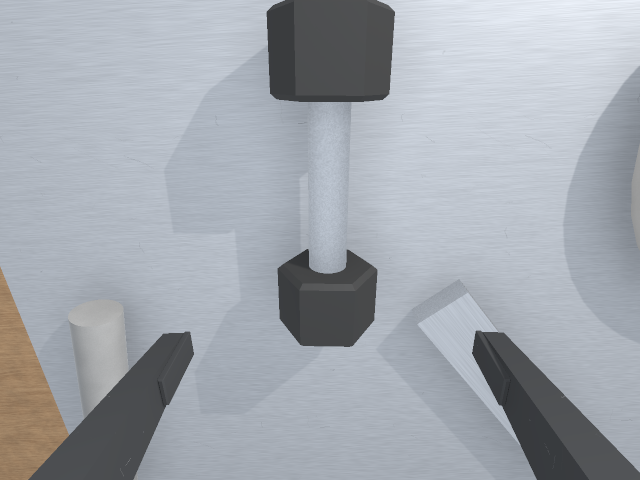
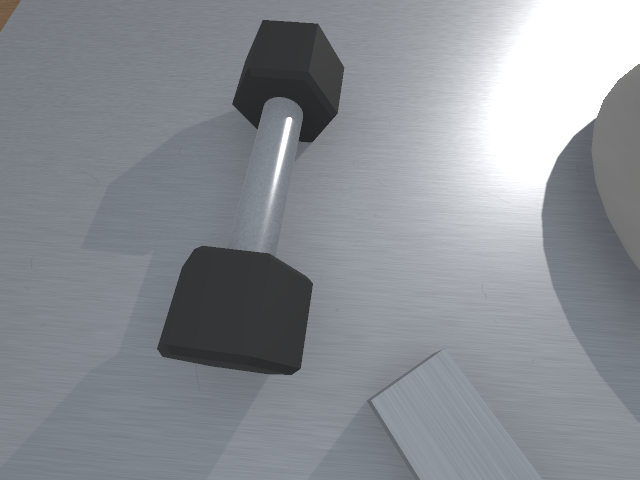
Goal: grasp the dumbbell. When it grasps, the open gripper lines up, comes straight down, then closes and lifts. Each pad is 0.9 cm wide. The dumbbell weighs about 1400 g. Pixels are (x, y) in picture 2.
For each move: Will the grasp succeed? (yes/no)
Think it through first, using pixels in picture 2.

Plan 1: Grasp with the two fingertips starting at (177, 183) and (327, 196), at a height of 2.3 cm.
Way in: clear.
The fingers overlap it by 1.7 cm from their tips.
Width at the pads: 2.4 cm
Once gripped, the pads press on it head-on.
Weight: about 1400 g
Center of mass: (267, 182), 0.2 cm horizontally from the middle of where it's gripped
The pads can hold that.
Answer: yes
